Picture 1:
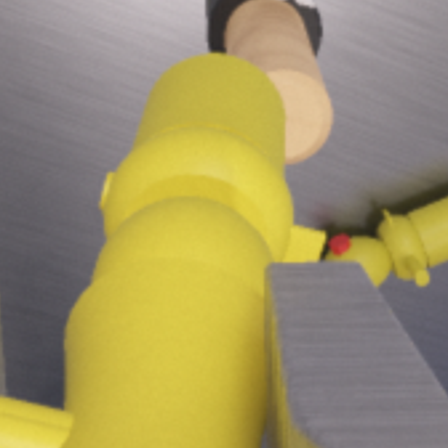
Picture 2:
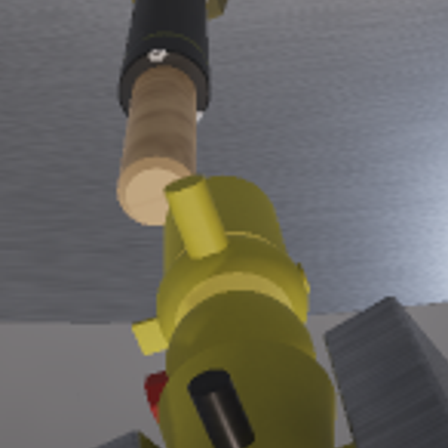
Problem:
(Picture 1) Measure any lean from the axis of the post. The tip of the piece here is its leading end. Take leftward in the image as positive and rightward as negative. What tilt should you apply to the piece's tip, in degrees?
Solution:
5°
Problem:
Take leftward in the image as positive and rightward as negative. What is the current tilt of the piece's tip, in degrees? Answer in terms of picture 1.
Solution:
-5°
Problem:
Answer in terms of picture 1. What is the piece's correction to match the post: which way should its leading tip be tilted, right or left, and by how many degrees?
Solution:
Left, 5 degrees
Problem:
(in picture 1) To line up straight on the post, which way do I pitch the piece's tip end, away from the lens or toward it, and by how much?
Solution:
Away from the lens, 4°
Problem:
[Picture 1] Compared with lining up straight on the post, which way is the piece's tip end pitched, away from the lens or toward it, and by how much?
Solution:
Toward the lens, 4°
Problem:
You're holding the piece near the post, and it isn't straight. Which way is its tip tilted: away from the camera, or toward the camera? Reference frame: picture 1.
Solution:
toward
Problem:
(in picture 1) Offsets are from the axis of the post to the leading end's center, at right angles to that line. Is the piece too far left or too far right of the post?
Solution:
left
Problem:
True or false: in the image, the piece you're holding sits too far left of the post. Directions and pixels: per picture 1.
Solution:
True
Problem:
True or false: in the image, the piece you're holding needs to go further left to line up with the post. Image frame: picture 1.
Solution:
False
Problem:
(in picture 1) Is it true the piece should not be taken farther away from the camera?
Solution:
No
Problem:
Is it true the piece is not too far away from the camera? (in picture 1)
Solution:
Yes
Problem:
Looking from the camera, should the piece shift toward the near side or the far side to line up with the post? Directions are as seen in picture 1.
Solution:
Far side
